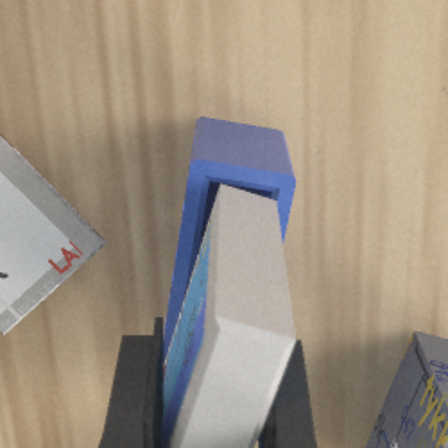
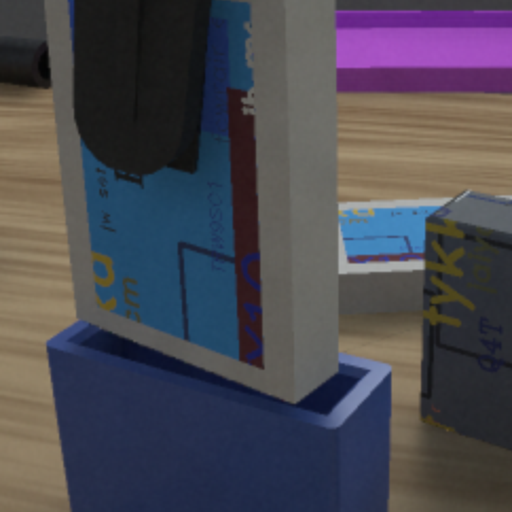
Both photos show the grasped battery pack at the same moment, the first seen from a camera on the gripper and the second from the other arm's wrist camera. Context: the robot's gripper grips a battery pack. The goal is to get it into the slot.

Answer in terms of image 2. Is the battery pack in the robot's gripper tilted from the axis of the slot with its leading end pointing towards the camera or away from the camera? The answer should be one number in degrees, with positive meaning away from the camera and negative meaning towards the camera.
1

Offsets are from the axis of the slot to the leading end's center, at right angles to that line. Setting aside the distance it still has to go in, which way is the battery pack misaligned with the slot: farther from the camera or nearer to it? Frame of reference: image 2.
Nearer

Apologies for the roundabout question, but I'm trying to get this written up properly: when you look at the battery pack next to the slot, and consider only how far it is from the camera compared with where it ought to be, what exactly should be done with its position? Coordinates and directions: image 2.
Move it farther from the camera

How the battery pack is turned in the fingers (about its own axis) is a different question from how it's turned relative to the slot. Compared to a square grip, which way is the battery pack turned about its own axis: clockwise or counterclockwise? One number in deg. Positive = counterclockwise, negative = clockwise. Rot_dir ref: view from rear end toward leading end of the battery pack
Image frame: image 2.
-15

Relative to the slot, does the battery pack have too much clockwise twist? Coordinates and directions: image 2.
Yes.

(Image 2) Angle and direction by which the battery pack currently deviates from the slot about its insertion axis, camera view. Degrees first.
8° clockwise

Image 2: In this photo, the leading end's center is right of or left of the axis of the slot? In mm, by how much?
left, 2 mm

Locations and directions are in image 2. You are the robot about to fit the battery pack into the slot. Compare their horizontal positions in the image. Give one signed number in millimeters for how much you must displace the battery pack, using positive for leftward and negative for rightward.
-2 mm

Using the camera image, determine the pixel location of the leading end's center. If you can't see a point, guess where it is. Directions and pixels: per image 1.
(213, 298)

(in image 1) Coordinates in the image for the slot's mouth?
(220, 300)

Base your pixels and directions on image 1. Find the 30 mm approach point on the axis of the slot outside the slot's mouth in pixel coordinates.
(219, 364)

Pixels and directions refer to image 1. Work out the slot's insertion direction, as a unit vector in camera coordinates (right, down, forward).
[0.01, -0.48, 0.88]

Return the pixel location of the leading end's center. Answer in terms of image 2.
(200, 349)

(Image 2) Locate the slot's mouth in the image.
(212, 356)

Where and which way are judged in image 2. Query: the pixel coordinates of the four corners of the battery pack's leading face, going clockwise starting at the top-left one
(86, 322), (122, 302), (328, 378), (293, 404)

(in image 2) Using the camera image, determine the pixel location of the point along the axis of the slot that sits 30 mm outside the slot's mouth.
(201, 185)

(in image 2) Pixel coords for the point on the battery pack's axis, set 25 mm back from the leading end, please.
(191, 208)

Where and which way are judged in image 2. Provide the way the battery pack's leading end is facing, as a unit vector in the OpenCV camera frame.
[0.04, 0.93, 0.38]

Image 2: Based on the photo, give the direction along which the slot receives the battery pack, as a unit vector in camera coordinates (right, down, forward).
[0.04, 0.93, 0.37]

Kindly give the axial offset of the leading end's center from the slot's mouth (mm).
2 mm

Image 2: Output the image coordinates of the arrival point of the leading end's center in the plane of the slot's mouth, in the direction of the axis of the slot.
(201, 359)

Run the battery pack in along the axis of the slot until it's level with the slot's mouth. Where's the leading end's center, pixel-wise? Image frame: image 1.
(213, 294)
